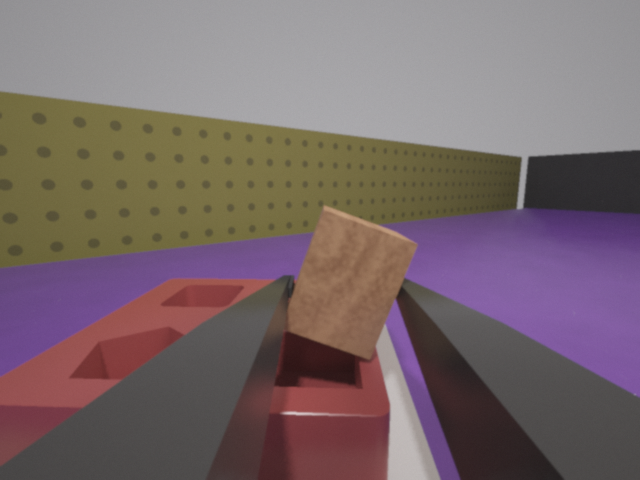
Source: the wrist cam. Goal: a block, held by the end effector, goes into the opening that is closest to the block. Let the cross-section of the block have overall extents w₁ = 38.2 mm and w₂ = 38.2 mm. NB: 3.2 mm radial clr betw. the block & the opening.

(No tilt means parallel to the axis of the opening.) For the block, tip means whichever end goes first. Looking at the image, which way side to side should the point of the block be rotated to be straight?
Right
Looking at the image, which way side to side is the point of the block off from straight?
Left
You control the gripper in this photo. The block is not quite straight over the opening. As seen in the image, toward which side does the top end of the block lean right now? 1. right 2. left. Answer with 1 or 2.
1
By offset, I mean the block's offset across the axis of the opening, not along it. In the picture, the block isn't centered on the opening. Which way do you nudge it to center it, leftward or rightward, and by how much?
Leftward, 8 mm
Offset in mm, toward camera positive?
-11 mm
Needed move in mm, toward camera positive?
11 mm
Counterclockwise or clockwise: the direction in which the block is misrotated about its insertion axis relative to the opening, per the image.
counterclockwise
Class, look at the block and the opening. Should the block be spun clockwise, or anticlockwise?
clockwise
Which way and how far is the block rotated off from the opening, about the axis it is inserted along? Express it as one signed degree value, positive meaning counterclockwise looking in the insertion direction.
+2°
